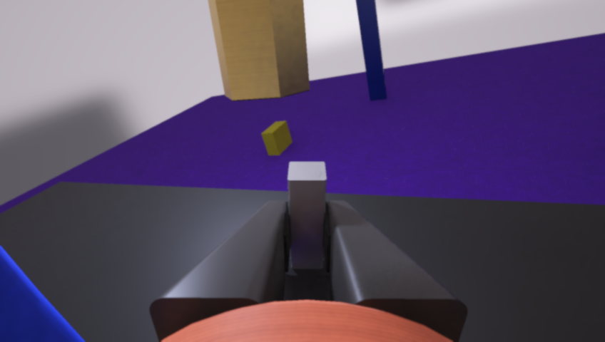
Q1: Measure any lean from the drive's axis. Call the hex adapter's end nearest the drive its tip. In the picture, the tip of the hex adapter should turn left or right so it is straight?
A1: left

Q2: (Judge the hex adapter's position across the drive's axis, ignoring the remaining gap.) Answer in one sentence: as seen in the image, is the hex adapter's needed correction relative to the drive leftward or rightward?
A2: Its needed correction is rightward.

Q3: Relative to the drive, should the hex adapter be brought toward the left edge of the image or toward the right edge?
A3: It should be brought toward the right edge.

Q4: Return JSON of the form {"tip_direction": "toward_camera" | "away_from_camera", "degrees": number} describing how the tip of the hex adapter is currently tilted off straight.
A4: {"tip_direction": "toward_camera", "degrees": 8.2}

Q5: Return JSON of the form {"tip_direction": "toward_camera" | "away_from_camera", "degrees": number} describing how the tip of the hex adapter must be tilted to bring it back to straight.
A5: {"tip_direction": "away_from_camera", "degrees": 8.2}

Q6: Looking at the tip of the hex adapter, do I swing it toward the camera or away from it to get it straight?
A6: Away
